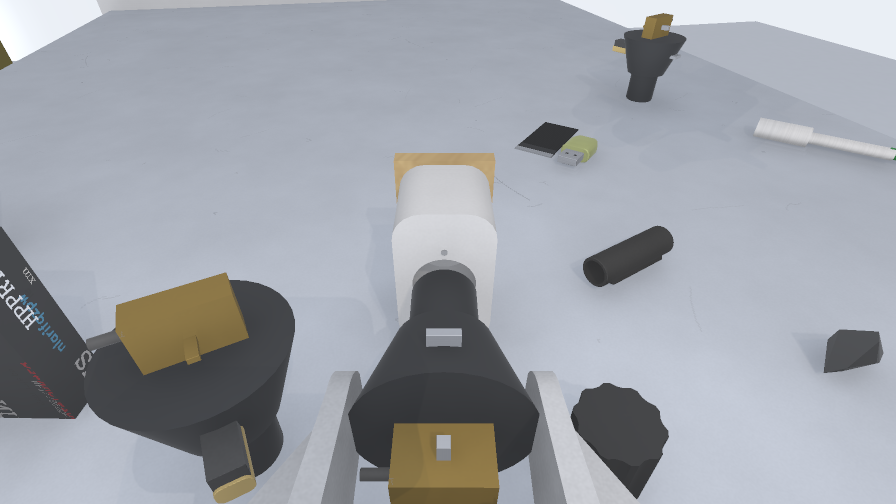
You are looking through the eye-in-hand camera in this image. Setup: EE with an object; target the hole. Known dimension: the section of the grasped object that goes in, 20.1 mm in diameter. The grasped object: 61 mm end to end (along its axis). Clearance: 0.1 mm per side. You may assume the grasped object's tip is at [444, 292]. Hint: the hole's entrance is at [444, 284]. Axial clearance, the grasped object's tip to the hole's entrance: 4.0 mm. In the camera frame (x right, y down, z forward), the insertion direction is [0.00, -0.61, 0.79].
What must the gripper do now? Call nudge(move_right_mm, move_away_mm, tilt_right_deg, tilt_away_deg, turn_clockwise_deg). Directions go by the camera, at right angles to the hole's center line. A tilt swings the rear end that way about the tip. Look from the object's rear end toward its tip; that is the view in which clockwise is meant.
nudge(0.0, 0.1, 0, 0, 0)
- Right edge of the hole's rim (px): [476, 284]
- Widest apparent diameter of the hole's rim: 63 px
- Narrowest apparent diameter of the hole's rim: 47 px
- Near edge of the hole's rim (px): [444, 259]
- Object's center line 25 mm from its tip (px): [444, 356]
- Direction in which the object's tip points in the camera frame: [0.00, -0.61, 0.79]
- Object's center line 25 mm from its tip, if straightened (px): [444, 356]
